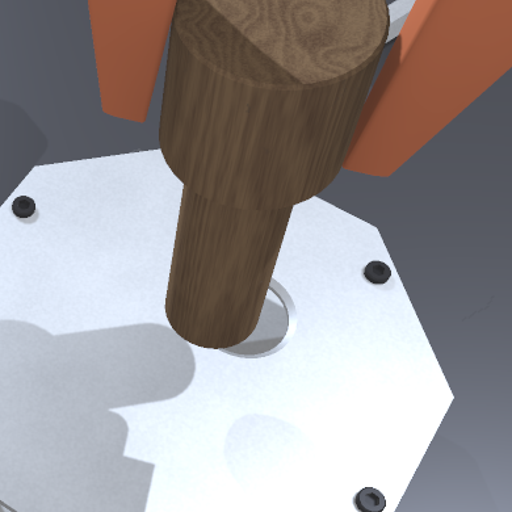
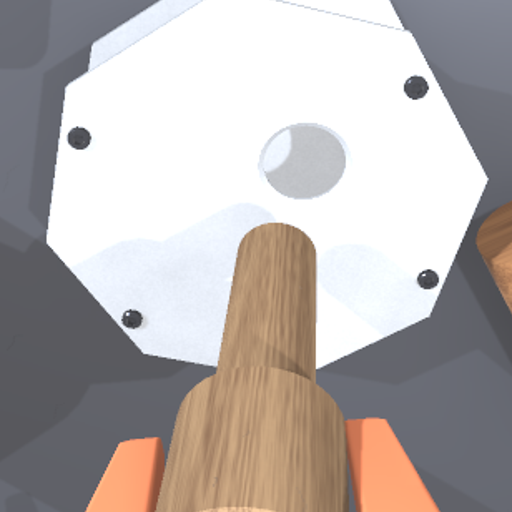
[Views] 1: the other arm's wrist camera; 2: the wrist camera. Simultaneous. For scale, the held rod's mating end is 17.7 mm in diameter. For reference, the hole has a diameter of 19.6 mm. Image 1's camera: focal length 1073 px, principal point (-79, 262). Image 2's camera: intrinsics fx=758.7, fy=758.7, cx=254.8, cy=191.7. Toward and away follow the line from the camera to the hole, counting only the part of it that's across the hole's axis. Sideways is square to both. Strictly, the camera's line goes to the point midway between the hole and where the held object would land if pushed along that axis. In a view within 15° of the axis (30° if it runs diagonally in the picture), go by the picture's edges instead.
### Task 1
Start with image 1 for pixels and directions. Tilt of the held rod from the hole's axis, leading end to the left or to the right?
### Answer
right
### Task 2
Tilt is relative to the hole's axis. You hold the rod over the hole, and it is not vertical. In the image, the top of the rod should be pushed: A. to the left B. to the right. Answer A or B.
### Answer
B
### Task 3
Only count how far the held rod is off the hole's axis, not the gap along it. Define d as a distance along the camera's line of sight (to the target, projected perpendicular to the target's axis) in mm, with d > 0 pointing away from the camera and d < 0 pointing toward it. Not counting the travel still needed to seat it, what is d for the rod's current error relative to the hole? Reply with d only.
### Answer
-13.9
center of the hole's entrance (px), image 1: (243, 311)
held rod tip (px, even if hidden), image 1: (210, 313)
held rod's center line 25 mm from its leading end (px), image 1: (227, 241)
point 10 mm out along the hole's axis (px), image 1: (254, 287)
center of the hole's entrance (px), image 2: (305, 166)
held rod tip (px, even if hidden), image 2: (277, 251)
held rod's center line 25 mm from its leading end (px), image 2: (270, 321)
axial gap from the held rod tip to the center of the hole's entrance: 16.4 mm
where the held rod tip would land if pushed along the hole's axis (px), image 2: (275, 215)
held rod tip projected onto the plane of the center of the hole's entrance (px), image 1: (194, 352)
